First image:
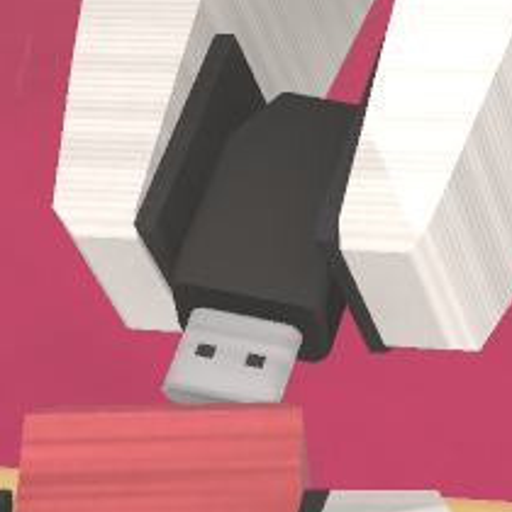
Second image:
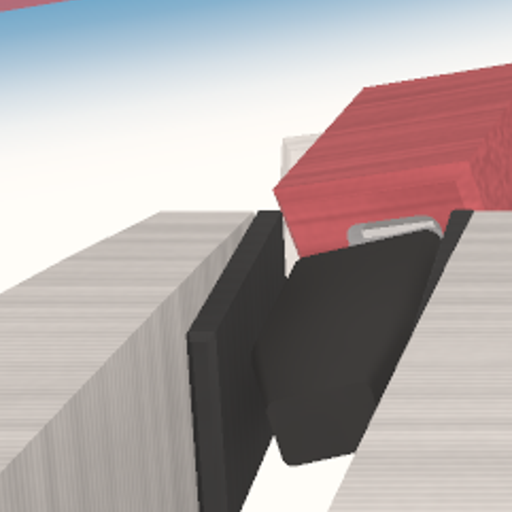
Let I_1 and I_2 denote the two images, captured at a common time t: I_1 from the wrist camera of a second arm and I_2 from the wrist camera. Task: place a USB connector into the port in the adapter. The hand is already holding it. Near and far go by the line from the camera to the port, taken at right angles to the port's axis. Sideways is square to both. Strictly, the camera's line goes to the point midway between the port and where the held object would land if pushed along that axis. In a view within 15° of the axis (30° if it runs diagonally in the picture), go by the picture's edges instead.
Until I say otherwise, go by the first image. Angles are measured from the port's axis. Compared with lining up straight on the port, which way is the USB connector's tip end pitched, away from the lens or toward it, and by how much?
Toward the lens, 2°
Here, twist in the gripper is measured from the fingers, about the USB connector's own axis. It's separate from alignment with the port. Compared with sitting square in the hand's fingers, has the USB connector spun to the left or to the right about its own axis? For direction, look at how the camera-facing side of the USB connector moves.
right
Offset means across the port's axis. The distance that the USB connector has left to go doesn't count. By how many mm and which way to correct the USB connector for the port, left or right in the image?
2 mm left
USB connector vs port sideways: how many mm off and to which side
2 mm, right
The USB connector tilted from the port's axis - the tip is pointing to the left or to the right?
left
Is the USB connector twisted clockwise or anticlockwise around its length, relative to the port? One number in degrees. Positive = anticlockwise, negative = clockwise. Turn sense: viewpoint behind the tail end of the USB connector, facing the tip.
-2
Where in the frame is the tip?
[217, 404]
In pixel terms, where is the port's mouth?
[190, 443]
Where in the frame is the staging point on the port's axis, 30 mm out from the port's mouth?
[207, 90]
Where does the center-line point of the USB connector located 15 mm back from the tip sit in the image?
[280, 236]
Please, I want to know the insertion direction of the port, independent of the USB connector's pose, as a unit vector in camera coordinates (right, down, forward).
[0.05, 0.83, -0.55]
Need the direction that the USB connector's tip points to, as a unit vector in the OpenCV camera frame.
[-0.22, 0.77, -0.60]
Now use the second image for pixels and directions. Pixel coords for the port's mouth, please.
[394, 234]
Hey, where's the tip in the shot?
[394, 247]
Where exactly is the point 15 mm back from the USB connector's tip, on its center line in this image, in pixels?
[359, 338]
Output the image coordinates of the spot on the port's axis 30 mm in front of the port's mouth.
[214, 476]
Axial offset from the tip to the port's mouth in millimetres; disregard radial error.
3 mm
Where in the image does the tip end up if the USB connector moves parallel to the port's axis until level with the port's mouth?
[410, 226]
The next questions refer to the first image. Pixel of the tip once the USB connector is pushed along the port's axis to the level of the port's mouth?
[216, 446]
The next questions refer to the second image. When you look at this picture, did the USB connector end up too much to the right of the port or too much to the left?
right
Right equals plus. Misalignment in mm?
1 mm
